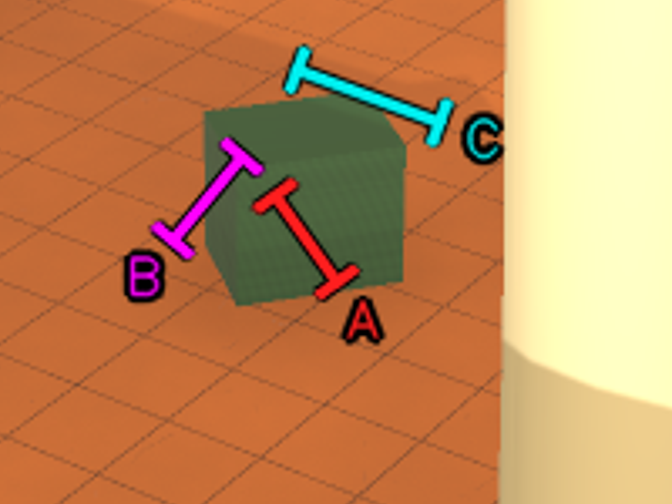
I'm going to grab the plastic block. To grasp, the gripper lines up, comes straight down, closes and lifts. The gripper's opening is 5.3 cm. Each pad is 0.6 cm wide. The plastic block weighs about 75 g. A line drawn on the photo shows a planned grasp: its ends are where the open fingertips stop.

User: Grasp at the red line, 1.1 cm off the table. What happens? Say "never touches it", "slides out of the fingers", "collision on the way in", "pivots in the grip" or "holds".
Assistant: holds
